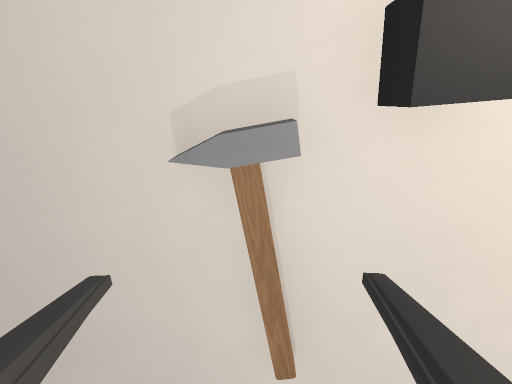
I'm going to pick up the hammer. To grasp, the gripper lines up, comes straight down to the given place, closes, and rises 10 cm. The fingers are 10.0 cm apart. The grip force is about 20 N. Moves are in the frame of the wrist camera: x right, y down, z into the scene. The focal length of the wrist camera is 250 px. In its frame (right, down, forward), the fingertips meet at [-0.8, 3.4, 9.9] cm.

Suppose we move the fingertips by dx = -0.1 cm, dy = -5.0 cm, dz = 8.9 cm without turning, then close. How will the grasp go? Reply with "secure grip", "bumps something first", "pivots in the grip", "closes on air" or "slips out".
secure grip
